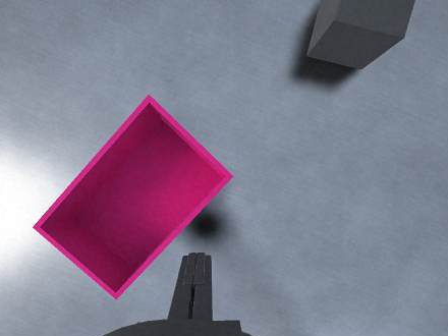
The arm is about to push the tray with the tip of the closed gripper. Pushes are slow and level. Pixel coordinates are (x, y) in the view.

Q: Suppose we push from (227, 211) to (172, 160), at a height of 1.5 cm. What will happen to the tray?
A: It slides, and turns counterclockwise by about 35° (seen from above).
